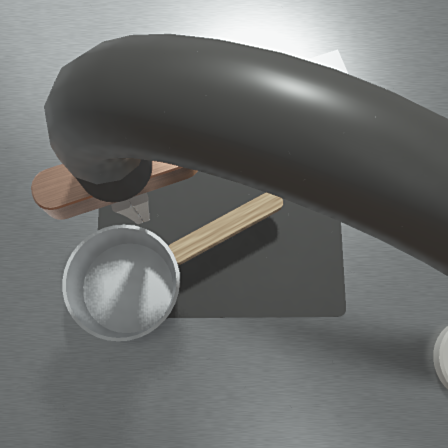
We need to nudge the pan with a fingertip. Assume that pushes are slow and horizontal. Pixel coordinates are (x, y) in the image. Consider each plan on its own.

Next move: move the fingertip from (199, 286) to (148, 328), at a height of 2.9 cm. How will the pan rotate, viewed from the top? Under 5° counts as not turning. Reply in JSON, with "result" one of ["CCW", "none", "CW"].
{"result": "CW"}

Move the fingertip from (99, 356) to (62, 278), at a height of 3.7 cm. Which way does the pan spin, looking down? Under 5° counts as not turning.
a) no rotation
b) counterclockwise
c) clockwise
c

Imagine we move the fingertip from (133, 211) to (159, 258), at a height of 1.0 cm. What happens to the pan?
It slides, and turns clockwise by about 25° (seen from above).

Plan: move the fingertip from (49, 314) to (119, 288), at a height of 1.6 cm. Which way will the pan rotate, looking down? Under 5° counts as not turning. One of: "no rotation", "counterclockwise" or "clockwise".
no rotation

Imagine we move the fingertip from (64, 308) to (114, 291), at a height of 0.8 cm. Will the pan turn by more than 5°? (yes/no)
no

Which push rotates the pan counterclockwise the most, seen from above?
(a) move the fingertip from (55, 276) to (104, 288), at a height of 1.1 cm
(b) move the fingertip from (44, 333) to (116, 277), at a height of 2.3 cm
(a)

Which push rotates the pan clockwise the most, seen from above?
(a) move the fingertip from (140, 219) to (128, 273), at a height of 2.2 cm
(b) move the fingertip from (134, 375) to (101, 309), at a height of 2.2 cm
(b)
